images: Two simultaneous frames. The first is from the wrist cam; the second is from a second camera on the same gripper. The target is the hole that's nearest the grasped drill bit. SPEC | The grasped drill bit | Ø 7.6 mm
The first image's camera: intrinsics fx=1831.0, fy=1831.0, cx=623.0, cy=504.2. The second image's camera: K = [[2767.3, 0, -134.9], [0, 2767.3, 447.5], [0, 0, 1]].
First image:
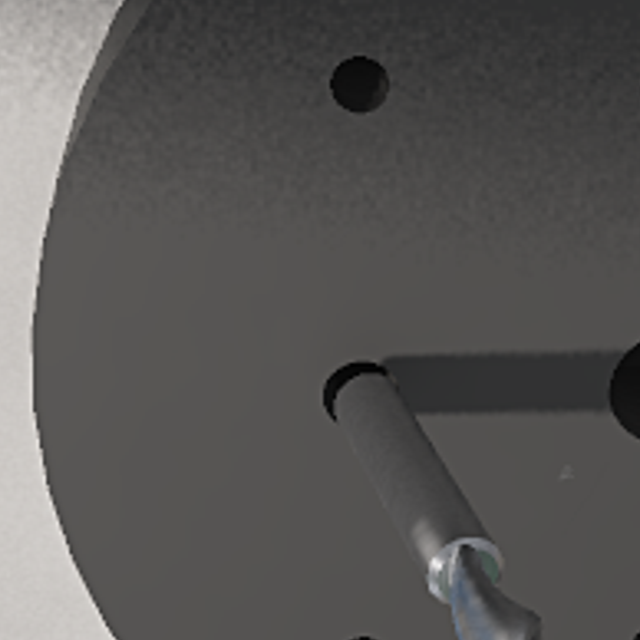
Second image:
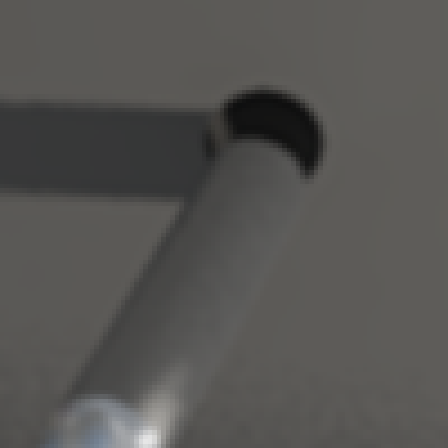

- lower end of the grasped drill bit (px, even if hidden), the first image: (365, 401)
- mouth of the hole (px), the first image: (361, 395)
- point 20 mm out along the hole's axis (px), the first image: (373, 481)
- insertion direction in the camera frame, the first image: [-0.18, -0.50, 0.85]
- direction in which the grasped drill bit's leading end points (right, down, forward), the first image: [-0.36, -0.47, 0.80]
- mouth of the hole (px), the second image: (264, 143)
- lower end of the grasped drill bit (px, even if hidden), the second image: (257, 183)
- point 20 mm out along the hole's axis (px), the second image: (245, 268)
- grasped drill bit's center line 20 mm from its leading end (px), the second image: (182, 312)
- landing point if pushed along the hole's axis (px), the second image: (260, 159)
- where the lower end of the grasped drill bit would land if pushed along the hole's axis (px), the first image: (363, 385)

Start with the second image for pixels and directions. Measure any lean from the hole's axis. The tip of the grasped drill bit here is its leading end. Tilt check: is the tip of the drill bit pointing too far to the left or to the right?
right

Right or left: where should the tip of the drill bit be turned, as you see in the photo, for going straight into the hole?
left

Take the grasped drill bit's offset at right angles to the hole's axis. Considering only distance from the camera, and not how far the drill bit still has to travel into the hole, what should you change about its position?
Move it closer to the camera

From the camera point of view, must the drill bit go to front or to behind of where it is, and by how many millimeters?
To front, 1.4 mm

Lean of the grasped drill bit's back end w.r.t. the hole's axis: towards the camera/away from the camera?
away

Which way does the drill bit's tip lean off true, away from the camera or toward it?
Toward
